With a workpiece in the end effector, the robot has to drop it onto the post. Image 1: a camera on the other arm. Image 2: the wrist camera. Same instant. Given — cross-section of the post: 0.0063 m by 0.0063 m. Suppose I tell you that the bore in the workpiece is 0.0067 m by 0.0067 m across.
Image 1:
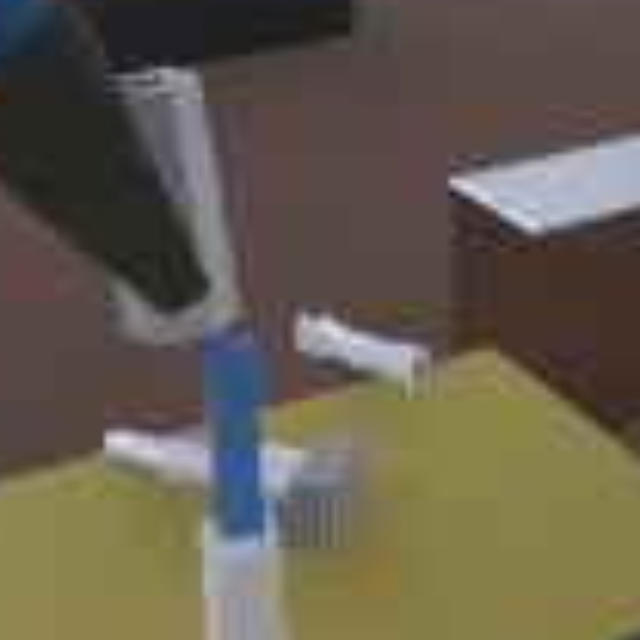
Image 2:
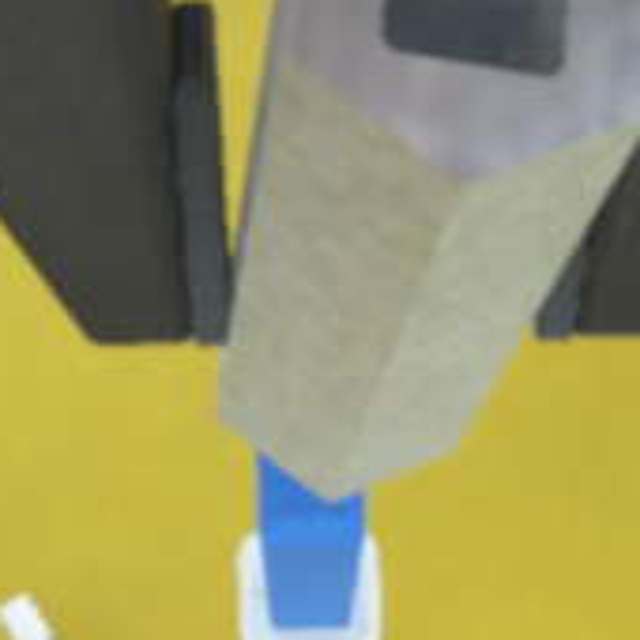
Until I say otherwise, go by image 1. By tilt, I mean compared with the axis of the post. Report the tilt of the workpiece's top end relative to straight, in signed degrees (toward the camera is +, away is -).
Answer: -6°
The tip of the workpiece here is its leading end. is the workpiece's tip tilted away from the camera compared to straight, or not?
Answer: no
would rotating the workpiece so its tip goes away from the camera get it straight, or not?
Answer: yes
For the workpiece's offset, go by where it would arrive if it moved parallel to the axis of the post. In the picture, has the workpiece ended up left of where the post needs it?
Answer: Yes
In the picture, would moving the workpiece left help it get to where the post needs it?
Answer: No
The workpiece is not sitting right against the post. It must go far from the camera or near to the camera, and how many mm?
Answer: Near to the camera, by 0.8 mm.
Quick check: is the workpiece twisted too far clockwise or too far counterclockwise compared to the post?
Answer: clockwise
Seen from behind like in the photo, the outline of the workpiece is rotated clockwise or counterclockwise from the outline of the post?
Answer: clockwise
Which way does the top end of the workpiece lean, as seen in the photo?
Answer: Left
